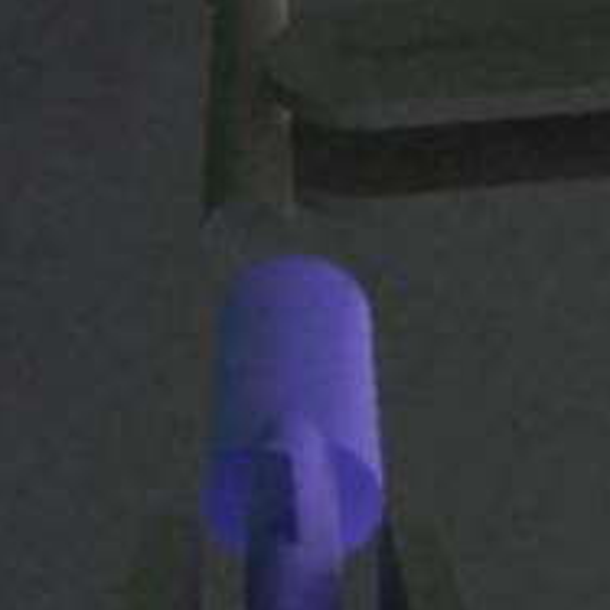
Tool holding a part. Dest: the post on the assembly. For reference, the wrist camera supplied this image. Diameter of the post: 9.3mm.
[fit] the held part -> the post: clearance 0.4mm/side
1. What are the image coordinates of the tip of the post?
[247, 238]
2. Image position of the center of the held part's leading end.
[292, 317]
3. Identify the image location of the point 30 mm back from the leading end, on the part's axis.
[293, 554]
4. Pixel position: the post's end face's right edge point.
[293, 238]
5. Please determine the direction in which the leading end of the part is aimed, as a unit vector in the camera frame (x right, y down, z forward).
[0.00, -0.56, 0.83]
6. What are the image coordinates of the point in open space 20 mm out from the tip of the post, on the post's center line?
[245, 374]
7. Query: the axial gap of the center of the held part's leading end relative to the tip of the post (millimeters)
12 mm
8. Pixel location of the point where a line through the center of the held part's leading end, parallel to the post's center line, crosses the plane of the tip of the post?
[290, 241]
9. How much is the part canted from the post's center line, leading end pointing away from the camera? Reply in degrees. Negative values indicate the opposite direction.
3
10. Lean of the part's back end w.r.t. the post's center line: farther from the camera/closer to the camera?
Closer
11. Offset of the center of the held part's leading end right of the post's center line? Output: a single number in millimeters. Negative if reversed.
4
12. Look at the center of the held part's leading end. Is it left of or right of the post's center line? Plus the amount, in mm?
Right, 4 mm
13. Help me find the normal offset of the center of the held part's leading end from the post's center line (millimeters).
4 mm
